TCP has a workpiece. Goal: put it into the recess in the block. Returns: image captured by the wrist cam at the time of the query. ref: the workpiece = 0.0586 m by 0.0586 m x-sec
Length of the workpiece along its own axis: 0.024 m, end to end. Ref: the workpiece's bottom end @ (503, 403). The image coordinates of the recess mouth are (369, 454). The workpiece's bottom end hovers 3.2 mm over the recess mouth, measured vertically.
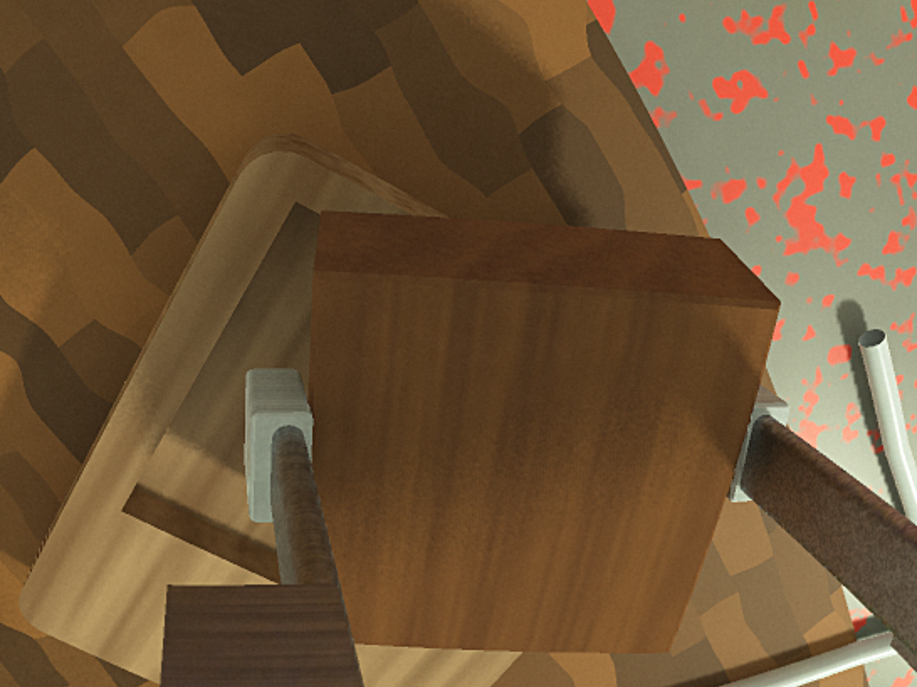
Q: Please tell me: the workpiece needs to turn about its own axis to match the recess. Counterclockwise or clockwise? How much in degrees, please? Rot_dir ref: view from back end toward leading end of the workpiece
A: 27° clockwise
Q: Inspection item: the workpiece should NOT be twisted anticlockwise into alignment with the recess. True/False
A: True
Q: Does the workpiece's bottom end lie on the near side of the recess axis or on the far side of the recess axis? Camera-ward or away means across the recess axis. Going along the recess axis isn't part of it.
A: near side
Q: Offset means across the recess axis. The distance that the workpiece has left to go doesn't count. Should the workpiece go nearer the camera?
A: No
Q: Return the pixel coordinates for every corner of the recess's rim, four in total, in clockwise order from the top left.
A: (295, 201), (626, 387), (421, 646), (120, 511)
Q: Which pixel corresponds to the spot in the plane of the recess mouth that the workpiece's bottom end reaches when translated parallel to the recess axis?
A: (499, 394)
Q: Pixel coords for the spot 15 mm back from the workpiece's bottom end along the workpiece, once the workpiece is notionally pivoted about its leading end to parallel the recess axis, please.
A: (523, 452)
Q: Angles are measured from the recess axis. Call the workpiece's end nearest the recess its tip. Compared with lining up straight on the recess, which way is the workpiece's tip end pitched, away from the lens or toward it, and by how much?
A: Toward the lens, 2°
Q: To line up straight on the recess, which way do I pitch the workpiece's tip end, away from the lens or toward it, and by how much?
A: Away from the lens, 2°
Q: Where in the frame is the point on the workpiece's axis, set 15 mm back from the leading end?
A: (516, 457)
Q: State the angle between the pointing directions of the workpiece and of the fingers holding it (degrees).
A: 13
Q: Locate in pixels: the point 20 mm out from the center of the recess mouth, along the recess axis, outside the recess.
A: (377, 525)
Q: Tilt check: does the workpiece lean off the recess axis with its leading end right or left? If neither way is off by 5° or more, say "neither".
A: neither
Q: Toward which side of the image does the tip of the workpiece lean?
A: Right
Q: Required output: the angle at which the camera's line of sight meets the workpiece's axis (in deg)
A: 31
